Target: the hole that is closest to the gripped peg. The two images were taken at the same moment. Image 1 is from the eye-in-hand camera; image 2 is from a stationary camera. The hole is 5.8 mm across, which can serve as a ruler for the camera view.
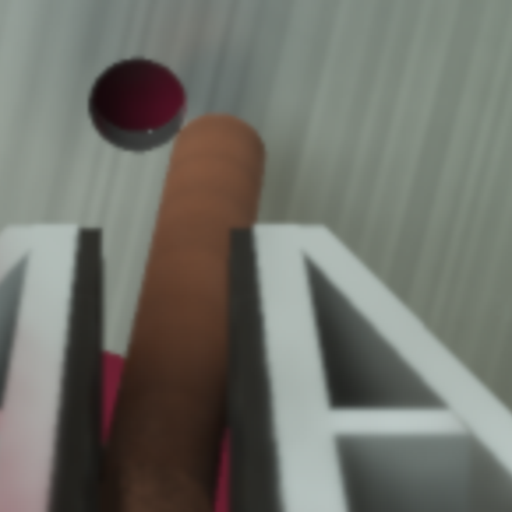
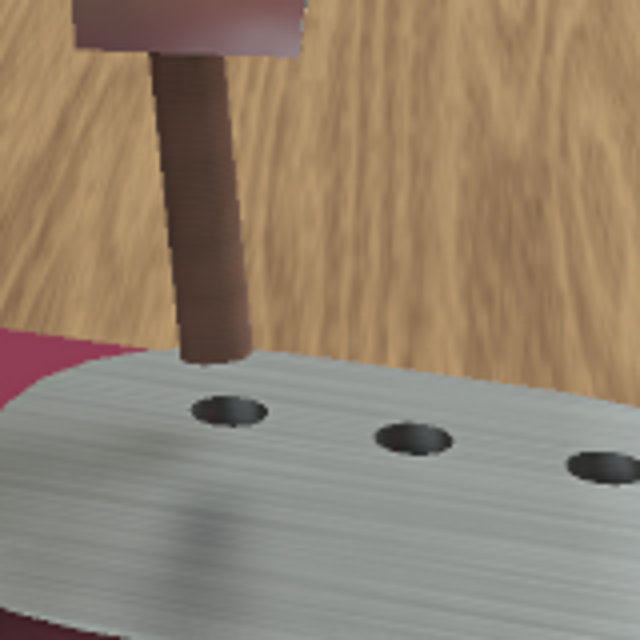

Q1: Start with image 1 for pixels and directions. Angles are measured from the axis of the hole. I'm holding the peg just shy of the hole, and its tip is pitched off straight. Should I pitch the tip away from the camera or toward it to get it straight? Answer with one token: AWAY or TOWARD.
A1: AWAY

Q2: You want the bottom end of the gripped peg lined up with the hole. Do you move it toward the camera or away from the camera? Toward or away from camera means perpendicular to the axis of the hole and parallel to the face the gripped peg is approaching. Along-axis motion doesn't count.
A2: Toward

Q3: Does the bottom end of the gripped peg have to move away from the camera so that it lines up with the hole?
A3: No

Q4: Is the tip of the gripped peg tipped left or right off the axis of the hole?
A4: Right

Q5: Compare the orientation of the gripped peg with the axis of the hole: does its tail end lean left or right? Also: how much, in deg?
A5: 6° left

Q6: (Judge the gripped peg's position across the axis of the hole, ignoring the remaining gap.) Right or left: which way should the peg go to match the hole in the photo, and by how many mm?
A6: Left, 4.6 mm

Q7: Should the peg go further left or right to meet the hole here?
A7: left
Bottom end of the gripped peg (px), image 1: x=219, y=155
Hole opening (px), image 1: x=137, y=105
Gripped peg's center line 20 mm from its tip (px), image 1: x=183, y=345
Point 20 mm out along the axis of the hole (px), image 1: x=133, y=228
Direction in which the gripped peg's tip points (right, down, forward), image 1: [0.11, -0.35, 0.93]
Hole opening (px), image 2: x=229, y=411
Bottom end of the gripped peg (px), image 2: x=217, y=354
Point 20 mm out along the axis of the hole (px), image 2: x=240, y=157
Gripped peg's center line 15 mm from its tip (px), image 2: x=196, y=152
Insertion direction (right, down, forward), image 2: [0.01, 0.91, 0.41]
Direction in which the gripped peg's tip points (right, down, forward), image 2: [0.13, 0.95, 0.29]
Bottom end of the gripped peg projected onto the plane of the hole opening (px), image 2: x=213, y=435
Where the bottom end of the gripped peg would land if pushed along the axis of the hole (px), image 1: x=216, y=119

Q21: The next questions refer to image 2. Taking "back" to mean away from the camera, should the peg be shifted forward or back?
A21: back
